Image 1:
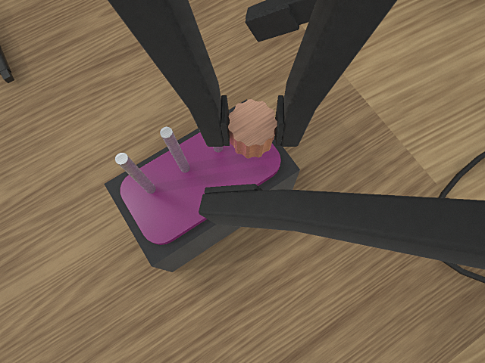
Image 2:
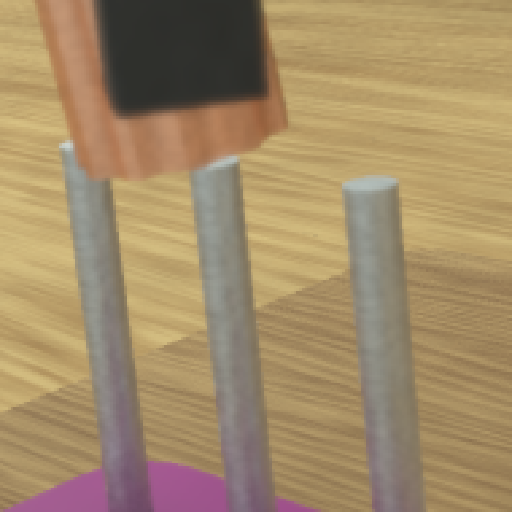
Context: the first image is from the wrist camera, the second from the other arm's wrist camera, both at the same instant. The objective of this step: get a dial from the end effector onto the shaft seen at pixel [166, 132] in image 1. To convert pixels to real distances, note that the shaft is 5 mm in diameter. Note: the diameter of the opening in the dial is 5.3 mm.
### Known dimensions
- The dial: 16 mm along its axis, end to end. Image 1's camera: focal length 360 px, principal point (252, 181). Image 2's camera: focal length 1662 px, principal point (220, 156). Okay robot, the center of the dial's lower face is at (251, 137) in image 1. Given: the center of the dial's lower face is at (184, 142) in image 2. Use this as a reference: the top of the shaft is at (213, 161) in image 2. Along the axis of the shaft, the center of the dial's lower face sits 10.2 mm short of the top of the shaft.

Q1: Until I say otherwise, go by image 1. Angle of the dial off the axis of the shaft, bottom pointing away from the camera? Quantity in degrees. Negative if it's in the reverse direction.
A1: 7

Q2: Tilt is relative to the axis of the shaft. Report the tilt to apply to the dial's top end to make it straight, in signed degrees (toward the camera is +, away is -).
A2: -7°

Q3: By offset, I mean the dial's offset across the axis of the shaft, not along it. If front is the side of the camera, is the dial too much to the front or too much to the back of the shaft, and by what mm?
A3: Too much to the front, 16.6 mm.

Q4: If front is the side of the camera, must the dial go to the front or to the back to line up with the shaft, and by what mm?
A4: To the back, 16.6 mm.

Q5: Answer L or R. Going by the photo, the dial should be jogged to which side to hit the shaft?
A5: L
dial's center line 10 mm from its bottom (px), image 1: (252, 128)
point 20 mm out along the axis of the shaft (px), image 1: (153, 108)
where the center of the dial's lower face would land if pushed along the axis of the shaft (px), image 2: (199, 269)
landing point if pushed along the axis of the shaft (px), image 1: (251, 147)

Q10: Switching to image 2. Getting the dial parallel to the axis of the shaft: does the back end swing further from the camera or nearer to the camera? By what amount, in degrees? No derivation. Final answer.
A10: further, 2°

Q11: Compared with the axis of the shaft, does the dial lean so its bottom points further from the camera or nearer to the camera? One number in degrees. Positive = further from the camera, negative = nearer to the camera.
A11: 2
